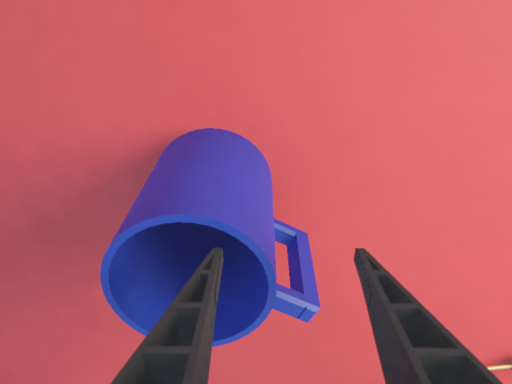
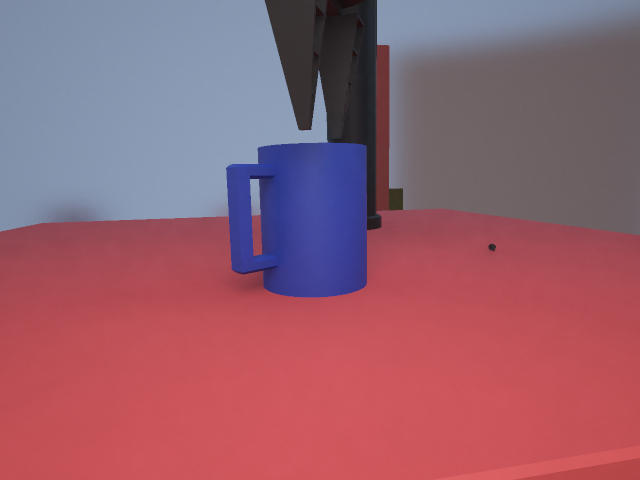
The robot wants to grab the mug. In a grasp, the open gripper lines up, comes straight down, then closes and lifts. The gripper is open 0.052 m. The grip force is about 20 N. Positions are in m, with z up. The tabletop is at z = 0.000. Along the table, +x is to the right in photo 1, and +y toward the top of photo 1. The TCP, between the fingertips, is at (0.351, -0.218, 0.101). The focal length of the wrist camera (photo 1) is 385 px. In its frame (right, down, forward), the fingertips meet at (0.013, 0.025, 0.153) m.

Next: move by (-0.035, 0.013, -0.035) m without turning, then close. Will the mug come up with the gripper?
No

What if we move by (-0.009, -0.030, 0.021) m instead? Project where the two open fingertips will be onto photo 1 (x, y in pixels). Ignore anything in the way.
(198, 347) and (332, 348)

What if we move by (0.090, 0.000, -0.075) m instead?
(393, 171) and (486, 171)
